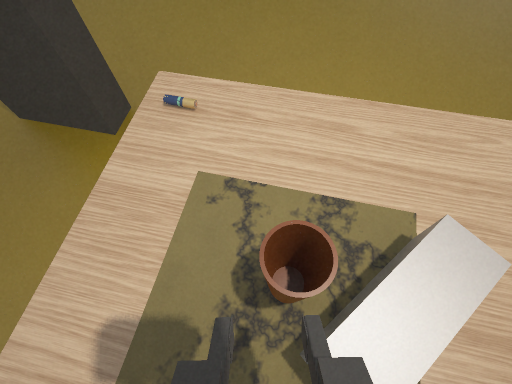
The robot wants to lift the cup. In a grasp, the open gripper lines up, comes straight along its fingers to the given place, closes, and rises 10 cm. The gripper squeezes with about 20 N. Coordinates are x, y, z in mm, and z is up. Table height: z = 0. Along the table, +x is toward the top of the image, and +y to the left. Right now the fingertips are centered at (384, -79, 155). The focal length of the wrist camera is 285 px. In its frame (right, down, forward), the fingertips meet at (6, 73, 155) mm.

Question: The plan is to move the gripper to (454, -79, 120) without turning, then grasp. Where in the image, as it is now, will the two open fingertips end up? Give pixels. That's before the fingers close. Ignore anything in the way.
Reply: (240, 228) and (288, 227)

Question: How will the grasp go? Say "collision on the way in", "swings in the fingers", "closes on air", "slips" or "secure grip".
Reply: closes on air

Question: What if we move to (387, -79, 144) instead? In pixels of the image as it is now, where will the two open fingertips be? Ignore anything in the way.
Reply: (235, 322) and (299, 321)

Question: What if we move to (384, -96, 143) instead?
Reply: (264, 327) and (328, 325)
